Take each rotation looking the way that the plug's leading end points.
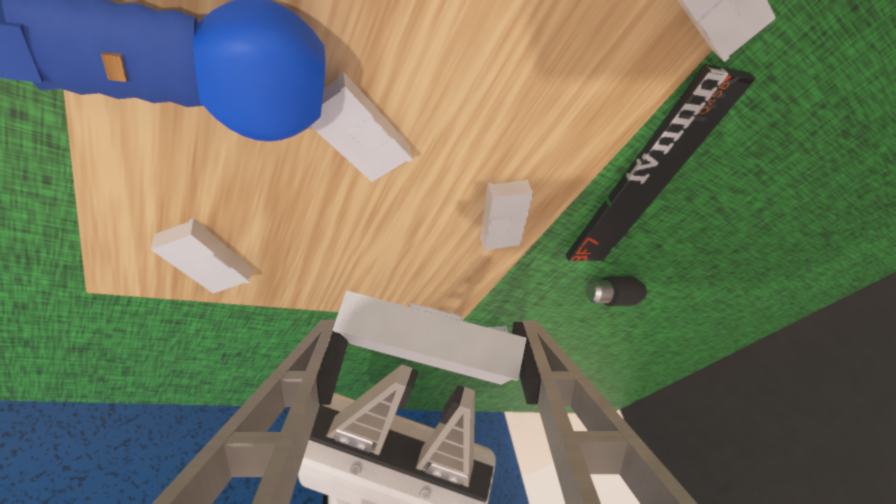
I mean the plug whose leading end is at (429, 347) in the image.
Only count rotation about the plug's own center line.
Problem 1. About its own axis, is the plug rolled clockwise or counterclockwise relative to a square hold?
Clockwise
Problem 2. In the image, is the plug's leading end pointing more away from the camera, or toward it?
Away
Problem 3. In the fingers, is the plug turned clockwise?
Yes
